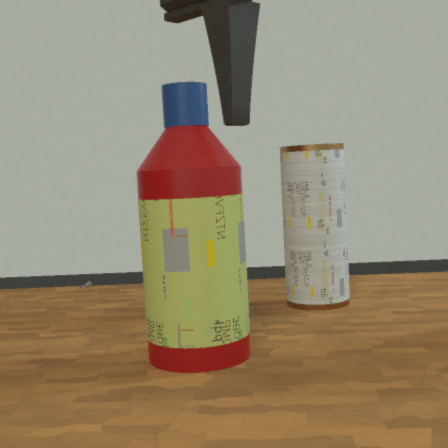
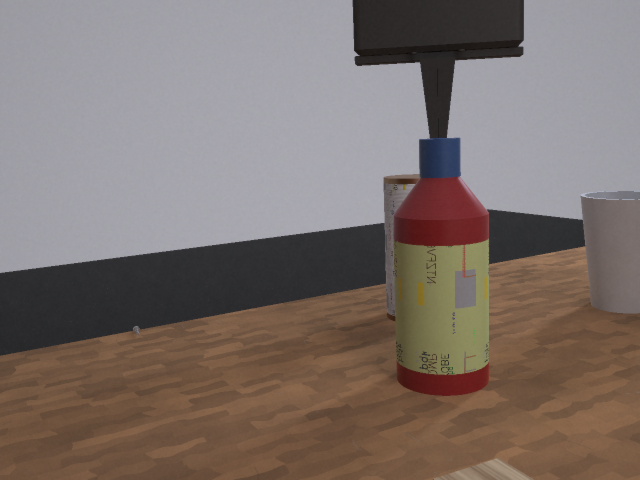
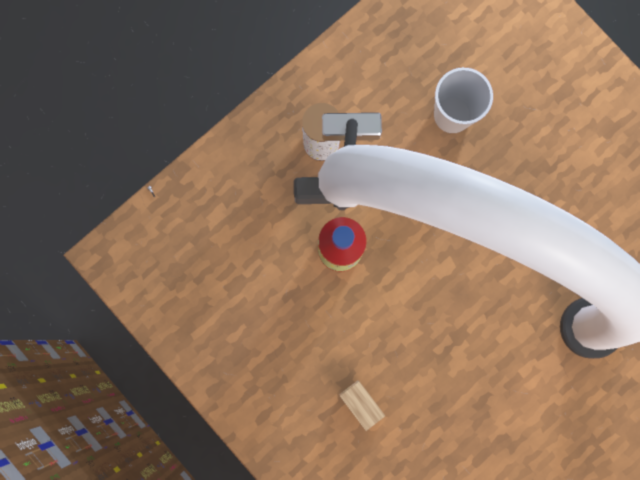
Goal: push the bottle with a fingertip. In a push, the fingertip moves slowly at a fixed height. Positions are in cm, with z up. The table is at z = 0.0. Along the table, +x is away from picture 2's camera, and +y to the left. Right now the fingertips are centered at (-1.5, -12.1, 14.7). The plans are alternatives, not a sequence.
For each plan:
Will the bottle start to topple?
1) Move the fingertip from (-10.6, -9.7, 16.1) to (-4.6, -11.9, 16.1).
Yes
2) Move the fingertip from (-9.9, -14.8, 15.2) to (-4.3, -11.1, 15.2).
Yes
